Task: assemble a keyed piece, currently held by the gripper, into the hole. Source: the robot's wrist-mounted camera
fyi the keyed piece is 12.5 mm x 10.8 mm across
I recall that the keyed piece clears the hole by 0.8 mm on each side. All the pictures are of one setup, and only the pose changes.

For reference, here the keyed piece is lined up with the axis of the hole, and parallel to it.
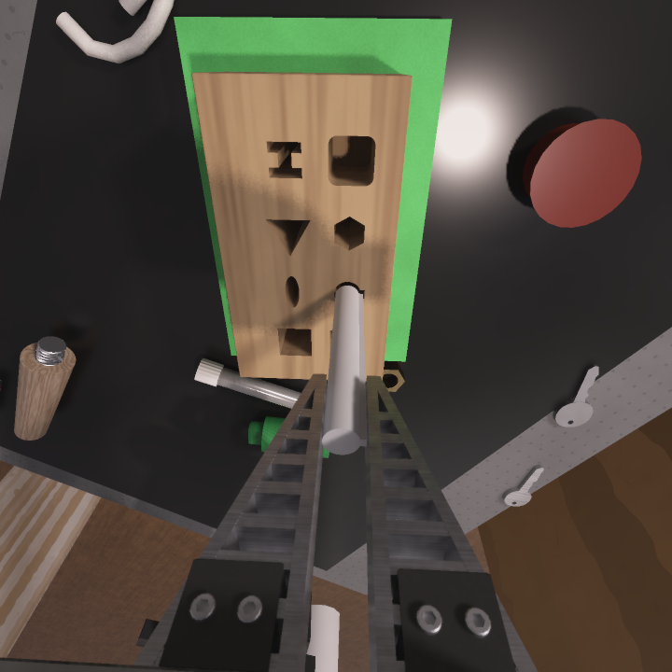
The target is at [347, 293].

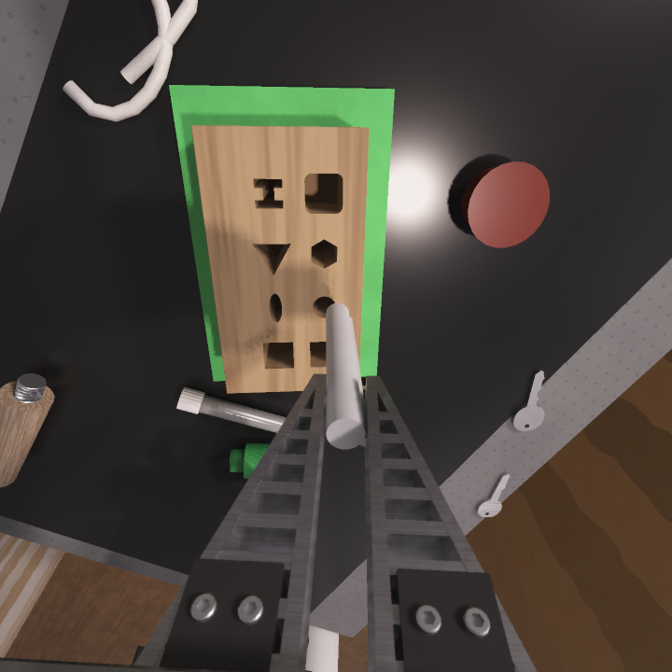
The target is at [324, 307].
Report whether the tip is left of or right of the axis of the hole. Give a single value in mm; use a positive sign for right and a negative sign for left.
6
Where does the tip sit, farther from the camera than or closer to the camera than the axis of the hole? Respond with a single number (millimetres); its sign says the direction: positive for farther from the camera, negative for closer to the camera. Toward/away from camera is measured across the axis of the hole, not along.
-6
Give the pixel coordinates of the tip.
[337, 313]
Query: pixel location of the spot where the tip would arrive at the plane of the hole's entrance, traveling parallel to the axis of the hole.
[334, 295]
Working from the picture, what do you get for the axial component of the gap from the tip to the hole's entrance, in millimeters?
24 mm

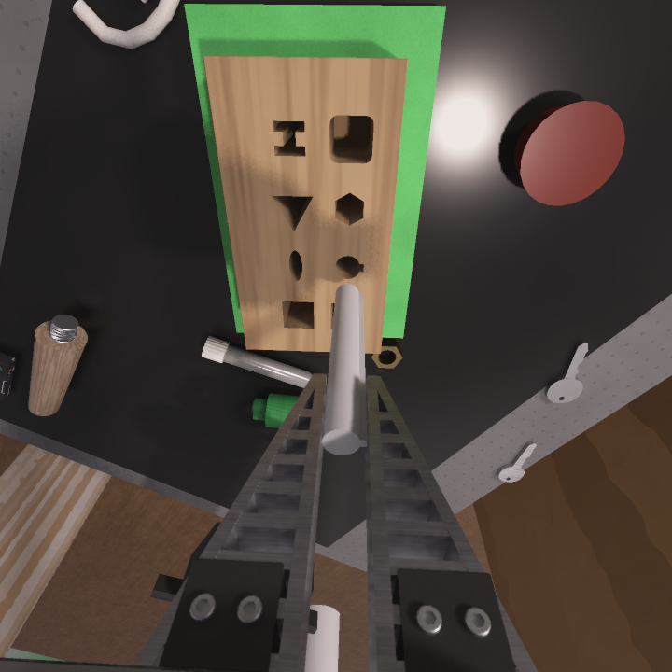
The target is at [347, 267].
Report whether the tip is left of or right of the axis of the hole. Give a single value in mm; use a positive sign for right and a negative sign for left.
0
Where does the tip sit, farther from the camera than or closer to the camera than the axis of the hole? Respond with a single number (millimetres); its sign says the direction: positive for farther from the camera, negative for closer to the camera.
4
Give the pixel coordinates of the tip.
[347, 294]
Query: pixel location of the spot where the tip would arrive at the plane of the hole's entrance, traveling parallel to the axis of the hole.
[348, 275]
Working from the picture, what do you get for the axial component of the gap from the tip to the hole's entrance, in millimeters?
20 mm

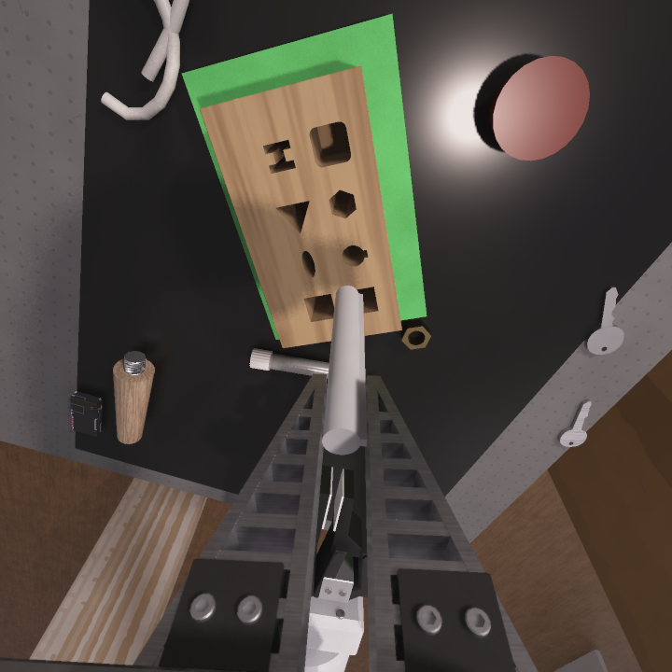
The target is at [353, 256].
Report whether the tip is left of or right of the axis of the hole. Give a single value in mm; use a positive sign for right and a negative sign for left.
-2
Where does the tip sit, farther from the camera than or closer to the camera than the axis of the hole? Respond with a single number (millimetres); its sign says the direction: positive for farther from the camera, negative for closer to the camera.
2
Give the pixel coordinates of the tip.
[347, 296]
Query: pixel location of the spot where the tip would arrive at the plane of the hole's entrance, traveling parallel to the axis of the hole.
[350, 258]
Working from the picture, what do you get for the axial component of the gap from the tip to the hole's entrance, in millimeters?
45 mm

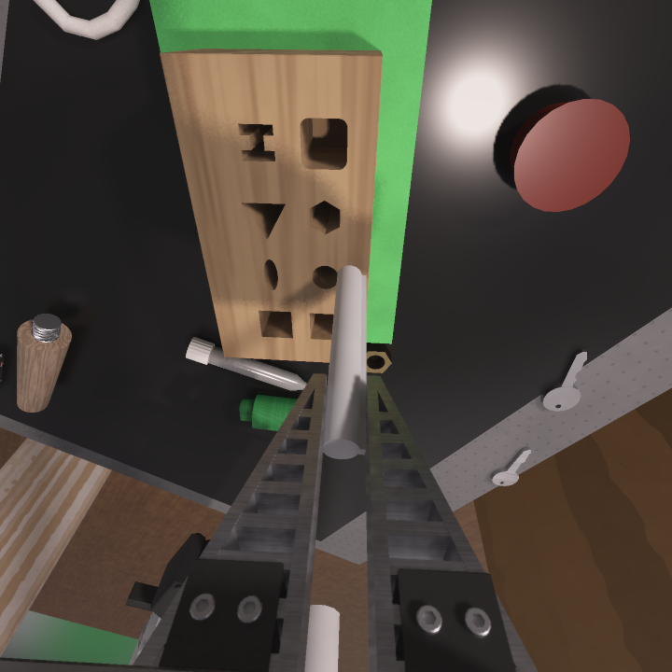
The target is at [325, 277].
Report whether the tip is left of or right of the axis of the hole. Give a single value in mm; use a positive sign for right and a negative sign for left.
11
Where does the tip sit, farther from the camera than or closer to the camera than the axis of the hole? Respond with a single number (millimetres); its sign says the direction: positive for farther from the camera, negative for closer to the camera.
-7
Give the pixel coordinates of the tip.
[349, 275]
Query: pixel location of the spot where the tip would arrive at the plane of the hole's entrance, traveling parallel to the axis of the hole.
[350, 268]
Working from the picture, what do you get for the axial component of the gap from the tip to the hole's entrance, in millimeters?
7 mm

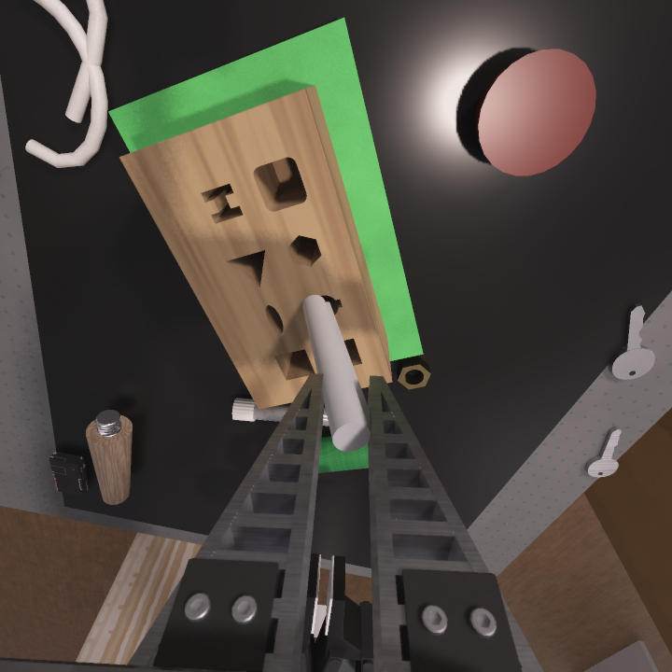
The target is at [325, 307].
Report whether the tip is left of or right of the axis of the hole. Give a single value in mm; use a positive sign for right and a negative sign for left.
-5
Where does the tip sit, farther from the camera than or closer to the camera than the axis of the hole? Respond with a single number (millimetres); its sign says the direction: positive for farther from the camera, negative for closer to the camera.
-1
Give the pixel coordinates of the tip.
[314, 305]
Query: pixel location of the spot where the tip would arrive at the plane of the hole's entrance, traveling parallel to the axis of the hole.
[314, 303]
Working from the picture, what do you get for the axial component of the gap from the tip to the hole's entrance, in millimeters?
2 mm

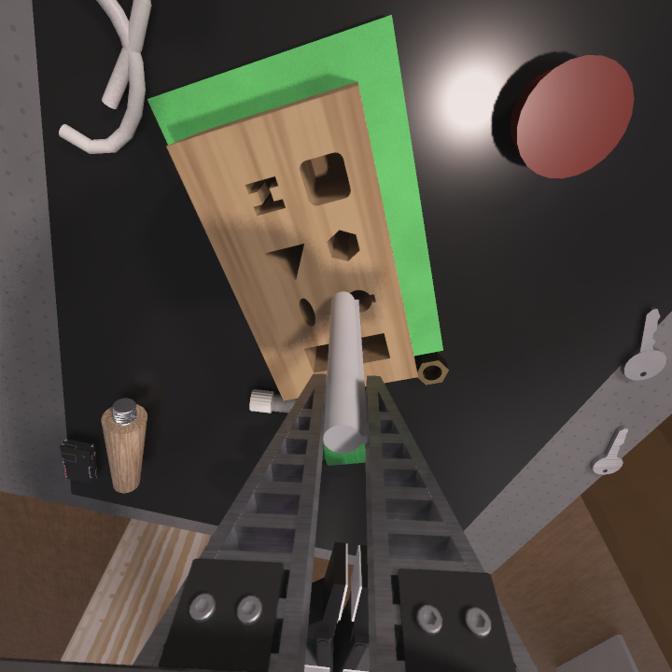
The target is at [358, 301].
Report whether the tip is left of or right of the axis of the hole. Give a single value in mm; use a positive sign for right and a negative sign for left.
-7
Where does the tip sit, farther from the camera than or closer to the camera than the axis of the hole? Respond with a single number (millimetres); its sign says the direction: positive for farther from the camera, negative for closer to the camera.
-2
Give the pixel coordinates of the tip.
[343, 302]
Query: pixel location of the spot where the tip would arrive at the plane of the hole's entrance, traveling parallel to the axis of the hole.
[343, 297]
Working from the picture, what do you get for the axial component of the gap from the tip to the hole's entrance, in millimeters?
5 mm
